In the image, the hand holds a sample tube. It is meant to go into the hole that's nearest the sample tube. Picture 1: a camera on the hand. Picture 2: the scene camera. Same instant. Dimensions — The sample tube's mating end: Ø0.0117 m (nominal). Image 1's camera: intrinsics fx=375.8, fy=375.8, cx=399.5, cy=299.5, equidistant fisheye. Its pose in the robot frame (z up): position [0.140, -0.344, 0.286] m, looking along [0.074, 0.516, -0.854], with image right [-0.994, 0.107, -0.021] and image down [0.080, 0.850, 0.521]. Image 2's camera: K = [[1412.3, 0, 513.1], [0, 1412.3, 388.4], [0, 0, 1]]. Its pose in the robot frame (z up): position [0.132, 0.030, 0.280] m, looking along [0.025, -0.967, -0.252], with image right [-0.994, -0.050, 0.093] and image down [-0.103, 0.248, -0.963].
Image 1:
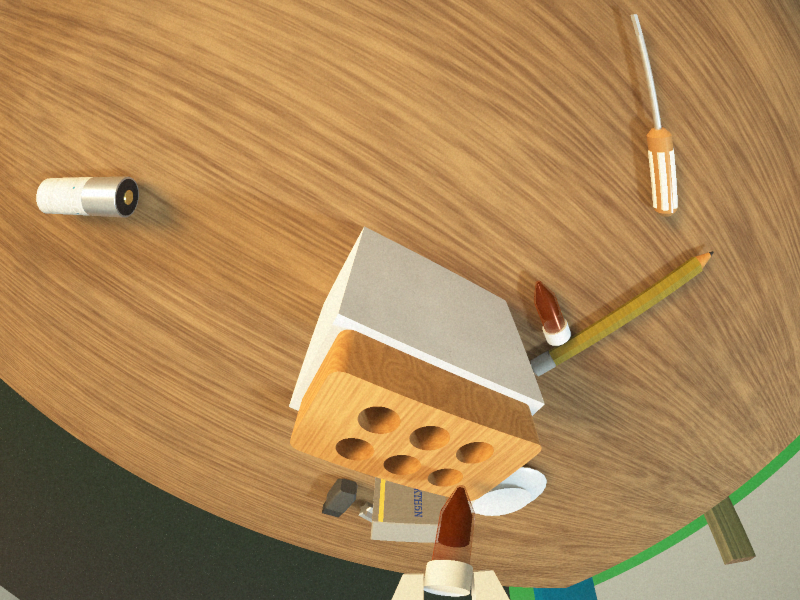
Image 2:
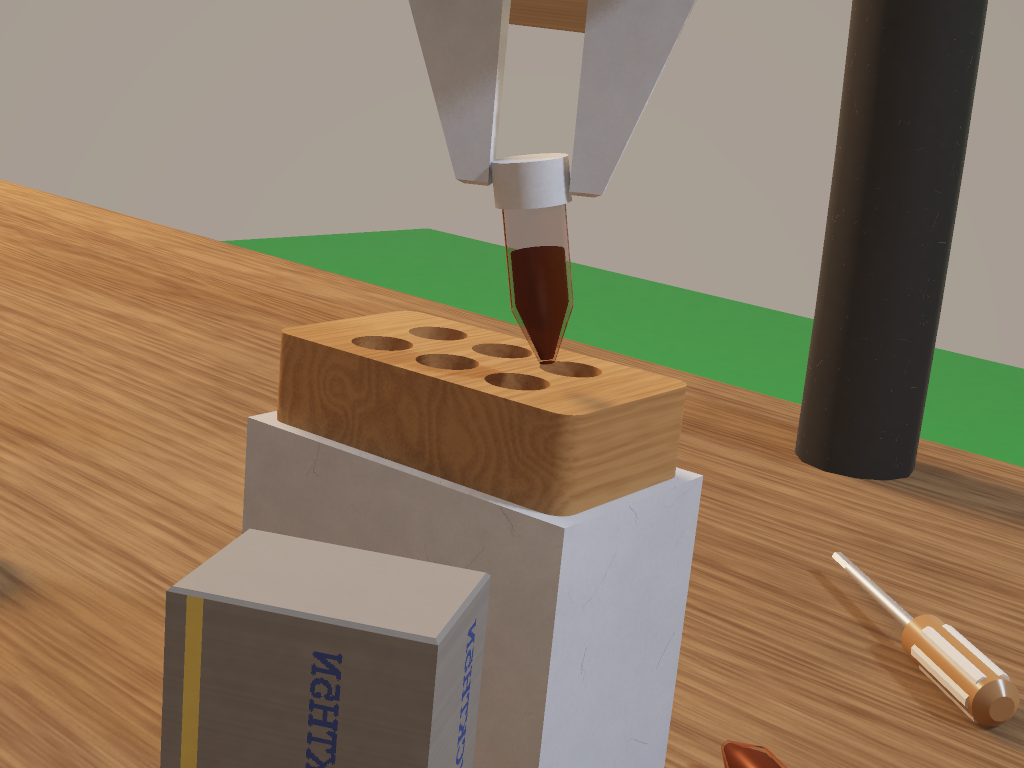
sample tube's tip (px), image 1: (461, 486)
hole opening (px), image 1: (445, 477)
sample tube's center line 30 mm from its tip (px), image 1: (449, 567)
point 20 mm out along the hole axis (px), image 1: (448, 528)
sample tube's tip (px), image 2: (547, 362)
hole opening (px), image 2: (517, 381)
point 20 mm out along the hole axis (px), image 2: (527, 276)
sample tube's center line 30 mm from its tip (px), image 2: (533, 202)
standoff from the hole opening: 4.2 mm
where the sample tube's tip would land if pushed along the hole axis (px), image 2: (544, 384)
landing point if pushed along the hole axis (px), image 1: (460, 476)
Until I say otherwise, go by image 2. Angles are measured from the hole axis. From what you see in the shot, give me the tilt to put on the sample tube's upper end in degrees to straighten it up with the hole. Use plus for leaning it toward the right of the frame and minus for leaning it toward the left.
10°
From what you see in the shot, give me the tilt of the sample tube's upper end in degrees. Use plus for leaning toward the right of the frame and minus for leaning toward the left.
-10°
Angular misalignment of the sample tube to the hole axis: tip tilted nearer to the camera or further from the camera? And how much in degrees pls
0 degrees
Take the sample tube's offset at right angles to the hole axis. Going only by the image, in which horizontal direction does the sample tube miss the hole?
Rightward
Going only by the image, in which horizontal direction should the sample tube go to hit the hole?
Leftward
